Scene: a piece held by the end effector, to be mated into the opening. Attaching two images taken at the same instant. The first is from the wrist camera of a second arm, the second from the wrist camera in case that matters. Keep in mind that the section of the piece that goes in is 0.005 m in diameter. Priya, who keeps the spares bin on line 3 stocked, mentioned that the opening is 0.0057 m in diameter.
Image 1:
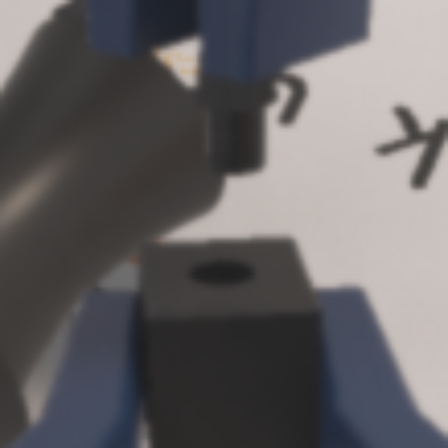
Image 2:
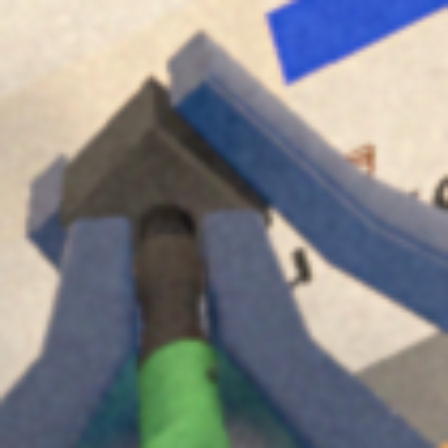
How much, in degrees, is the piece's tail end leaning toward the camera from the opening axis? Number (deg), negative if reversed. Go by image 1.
0
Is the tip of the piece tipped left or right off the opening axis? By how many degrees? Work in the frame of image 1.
0°
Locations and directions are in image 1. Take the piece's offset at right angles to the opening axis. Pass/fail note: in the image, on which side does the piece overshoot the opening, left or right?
Right
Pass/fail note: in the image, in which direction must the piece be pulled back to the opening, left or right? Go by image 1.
Left
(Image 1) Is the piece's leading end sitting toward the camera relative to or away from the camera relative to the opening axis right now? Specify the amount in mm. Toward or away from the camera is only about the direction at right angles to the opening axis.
Away, 2 mm
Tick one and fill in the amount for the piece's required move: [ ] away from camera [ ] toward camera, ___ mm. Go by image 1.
Toward camera, 2 mm
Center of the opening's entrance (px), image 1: (221, 271)
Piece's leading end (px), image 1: (236, 166)
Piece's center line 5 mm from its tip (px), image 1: (236, 108)
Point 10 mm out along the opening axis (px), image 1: (220, 158)
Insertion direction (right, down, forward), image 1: [0.02, 0.91, 0.41]
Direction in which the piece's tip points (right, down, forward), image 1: [0.02, 0.91, 0.41]
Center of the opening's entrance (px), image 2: (166, 231)
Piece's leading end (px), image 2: (165, 244)
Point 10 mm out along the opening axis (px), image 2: (170, 273)
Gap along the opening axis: 9 mm
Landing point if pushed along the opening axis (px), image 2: (163, 209)
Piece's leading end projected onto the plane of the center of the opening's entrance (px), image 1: (237, 262)
